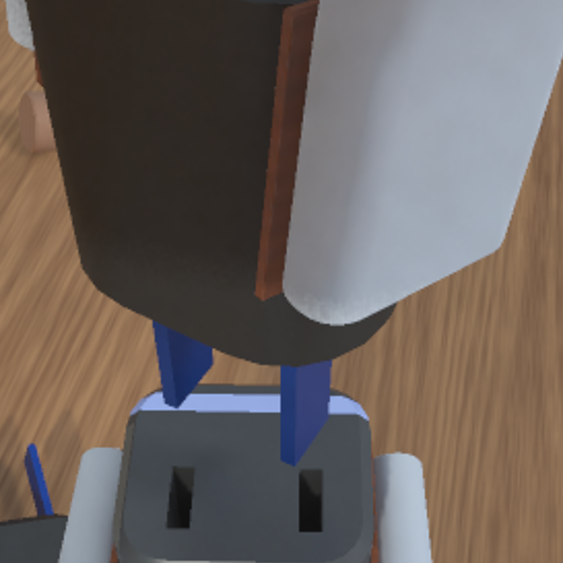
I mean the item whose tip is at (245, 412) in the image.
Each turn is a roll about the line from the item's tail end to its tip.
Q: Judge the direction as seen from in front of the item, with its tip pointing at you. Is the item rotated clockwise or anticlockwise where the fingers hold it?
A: Clockwise
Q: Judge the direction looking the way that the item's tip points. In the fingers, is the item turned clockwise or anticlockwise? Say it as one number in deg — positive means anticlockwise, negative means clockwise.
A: 22
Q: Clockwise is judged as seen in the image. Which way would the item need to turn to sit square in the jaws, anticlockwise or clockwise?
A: Clockwise
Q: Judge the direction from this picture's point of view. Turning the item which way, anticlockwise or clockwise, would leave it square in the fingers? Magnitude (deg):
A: Clockwise, 22°
